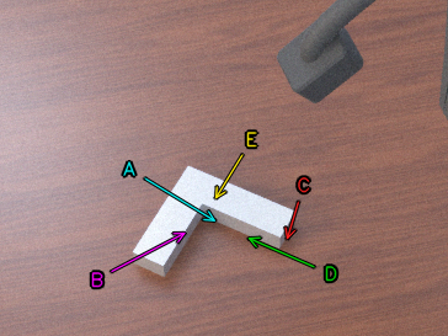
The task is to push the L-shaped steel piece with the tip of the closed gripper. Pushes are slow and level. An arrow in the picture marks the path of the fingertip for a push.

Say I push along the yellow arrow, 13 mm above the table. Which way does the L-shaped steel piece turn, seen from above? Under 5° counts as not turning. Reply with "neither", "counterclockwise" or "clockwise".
neither

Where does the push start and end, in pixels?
From (242, 154) to (216, 197)
